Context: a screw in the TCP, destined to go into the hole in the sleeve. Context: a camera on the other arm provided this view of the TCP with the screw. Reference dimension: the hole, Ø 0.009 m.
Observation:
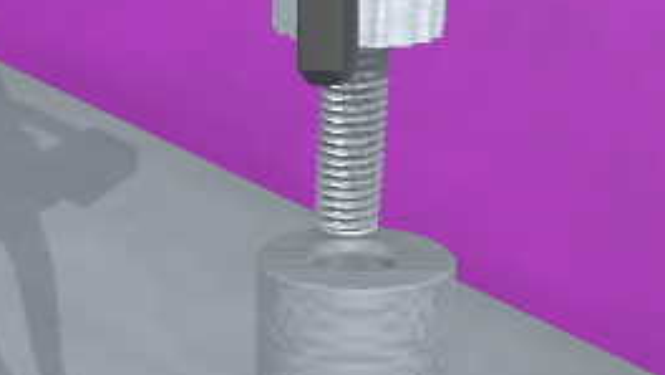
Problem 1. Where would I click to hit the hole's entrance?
[355, 255]
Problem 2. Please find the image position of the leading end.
[345, 225]
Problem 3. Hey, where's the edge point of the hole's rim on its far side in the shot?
[355, 242]
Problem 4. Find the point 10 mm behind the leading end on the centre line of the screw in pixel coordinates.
[350, 145]
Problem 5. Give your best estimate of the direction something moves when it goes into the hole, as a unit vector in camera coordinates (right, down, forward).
[0.00, 0.92, 0.39]
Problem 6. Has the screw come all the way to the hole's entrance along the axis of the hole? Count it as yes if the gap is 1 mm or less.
yes
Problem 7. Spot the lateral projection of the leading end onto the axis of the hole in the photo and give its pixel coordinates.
[355, 252]
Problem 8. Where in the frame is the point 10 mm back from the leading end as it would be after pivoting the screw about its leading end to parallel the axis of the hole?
[348, 143]
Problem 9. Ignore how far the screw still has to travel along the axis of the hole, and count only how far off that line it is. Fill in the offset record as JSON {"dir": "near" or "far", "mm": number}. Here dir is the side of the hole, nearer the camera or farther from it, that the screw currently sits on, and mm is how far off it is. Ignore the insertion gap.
{"dir": "far", "mm": 9.8}
